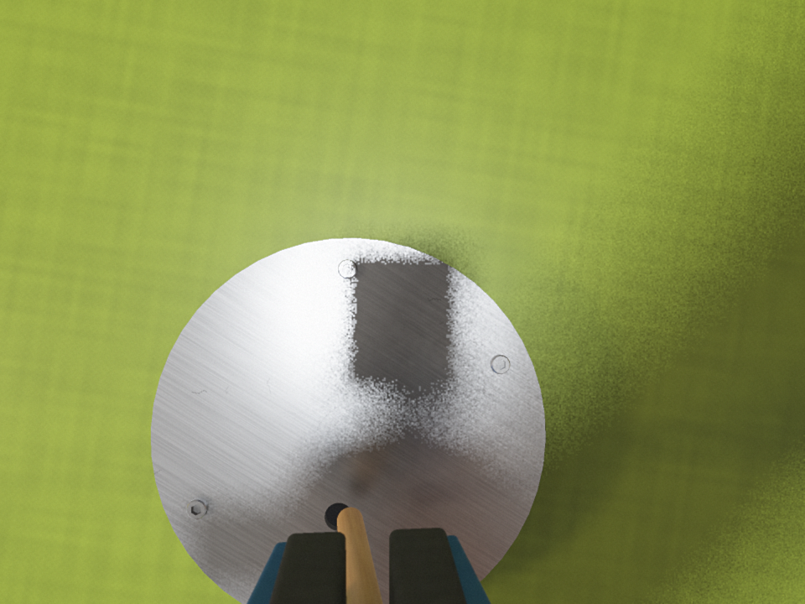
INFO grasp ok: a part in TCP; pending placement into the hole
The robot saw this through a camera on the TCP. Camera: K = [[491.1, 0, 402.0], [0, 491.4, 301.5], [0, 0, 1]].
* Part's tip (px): (349, 520)
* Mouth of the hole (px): (338, 516)
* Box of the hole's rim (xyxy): [324, 502, 352, 530]
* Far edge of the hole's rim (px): (335, 530)
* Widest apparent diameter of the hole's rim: 28 px
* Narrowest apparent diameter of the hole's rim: 28 px
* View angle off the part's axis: 20°
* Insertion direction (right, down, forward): [-0.03, 0.01, 1.00]
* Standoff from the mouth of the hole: 10.4 mm
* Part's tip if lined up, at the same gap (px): (334, 536)
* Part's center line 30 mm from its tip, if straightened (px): (336, 600)
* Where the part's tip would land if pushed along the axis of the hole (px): (353, 502)
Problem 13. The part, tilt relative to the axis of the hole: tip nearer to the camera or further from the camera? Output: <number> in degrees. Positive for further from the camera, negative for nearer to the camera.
5
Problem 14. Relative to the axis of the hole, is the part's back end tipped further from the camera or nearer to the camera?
Nearer
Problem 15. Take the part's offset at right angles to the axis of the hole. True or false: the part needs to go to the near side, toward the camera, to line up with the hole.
False
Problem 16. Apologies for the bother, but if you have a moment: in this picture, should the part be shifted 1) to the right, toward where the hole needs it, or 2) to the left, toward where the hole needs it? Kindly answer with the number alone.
2
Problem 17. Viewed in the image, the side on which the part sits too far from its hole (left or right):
Right
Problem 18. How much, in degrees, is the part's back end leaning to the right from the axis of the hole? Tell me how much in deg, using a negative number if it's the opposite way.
7
